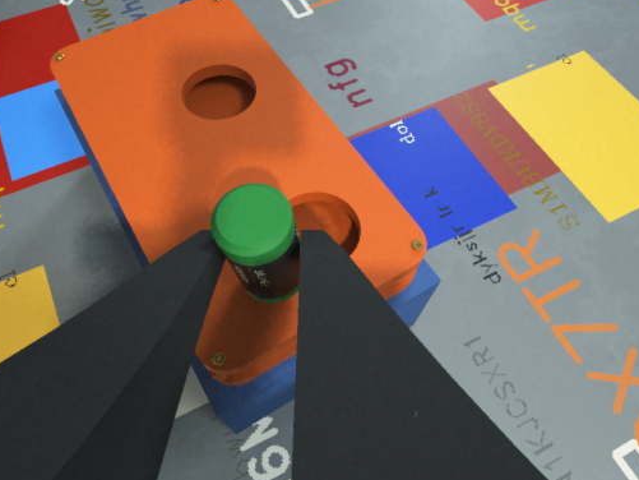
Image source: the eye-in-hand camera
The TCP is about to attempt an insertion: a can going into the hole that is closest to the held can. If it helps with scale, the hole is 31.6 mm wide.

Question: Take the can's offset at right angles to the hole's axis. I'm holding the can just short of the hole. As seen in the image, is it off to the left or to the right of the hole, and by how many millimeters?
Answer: To the left, 15 mm

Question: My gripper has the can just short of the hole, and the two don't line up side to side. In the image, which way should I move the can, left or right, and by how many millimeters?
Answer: Right, 15 mm

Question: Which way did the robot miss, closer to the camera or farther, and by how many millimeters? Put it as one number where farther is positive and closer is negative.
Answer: -18 mm

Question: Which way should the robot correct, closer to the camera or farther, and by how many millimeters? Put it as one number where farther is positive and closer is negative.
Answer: +18 mm

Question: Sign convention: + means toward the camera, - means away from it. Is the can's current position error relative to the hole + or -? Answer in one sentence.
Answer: The error is +.

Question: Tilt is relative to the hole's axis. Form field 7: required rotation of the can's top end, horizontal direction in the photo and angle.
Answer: Right, 6°

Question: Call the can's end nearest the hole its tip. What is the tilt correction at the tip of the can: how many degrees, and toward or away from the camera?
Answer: 2° toward the camera
